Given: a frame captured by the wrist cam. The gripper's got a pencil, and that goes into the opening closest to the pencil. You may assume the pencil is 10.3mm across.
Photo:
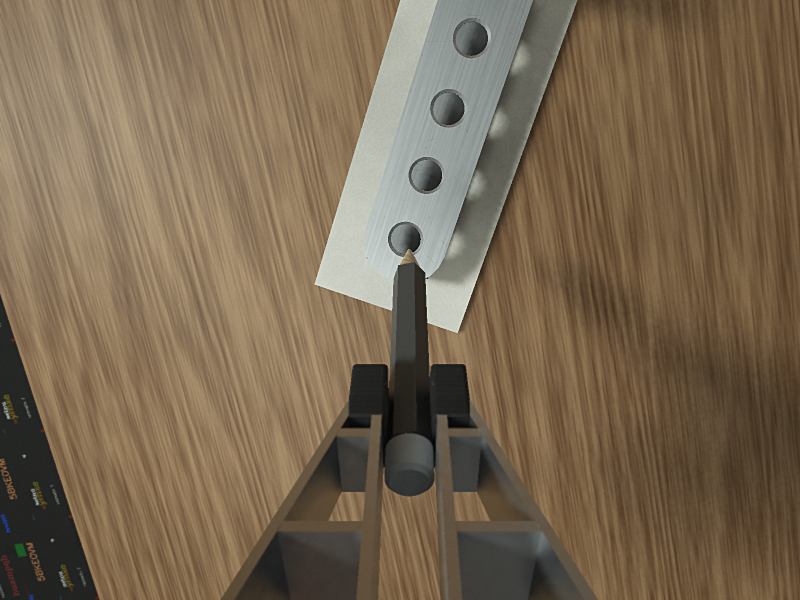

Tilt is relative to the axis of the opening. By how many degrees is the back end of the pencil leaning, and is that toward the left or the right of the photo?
3.9°, toward the right.

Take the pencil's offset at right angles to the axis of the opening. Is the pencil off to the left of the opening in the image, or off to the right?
It's off to the right.

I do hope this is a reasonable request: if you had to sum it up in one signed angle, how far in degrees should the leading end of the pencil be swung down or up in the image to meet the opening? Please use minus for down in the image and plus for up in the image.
-23.2°

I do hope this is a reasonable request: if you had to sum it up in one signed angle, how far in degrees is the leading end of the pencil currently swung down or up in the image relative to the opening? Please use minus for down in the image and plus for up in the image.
+23.2°
